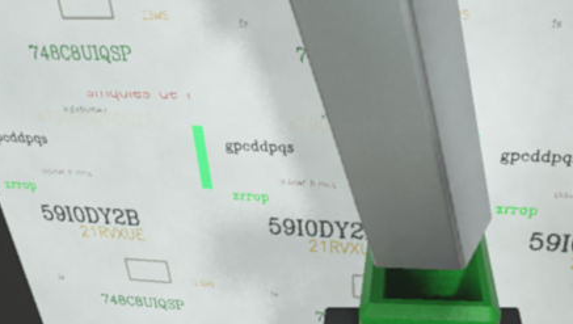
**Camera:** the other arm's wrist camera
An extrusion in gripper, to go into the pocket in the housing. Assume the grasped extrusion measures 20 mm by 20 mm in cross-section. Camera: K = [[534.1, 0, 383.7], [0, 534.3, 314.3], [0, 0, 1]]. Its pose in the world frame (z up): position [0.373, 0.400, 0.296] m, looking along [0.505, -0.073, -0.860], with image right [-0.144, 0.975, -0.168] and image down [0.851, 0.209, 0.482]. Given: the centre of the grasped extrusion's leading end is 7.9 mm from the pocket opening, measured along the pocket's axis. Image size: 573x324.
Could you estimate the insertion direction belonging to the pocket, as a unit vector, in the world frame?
[0.98, 0.11, -0.17]

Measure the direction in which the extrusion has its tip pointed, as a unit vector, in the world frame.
[0.91, 0.37, -0.18]

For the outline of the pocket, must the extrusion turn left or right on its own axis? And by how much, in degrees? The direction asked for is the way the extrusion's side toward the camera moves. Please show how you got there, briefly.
Across its tip, its midline runs from (391, 240) to (479, 240)
Matched to the pocket, that would run from (387, 249) to (481, 230)
So it's rolled about 23° left
Answer: Right, 23°

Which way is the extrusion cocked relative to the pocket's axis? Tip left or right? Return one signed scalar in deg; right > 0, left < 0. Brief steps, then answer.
Tip at (433, 240)
30 mm back along its center line: (399, 95)
If it were straight, that would be at (445, 91)
The difference has a component of 45.3 px left
At about 5.73 px/mm, that's 45.3 / 5.73 = 7.9 mm
Its tail end leans asin(7.9 / 30) = 15° that way, so its tip points right
Answer: 15

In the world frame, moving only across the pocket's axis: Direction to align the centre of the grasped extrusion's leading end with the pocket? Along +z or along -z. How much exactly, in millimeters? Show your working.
Move right ≈ 0.0 mm, along [-0.12, 0.99, -0.06]
Move farther from the camera ≈ 0.1 mm, along [-0.16, -0.08, -0.98]
z: 0.0 × -0.06 + 0.1 × -0.98 = -0.1 mm
Answer: -z, 0.1 mm

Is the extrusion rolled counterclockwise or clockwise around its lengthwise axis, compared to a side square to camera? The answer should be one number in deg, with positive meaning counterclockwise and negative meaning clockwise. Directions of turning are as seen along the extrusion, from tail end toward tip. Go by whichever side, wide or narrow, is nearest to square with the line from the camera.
-28

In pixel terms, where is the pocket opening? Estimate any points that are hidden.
(431, 271)

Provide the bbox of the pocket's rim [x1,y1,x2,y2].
[382, 245, 483, 301]

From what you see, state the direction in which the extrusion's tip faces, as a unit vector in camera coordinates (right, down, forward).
[0.26, 0.77, 0.59]

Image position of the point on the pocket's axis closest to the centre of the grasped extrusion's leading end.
(433, 240)
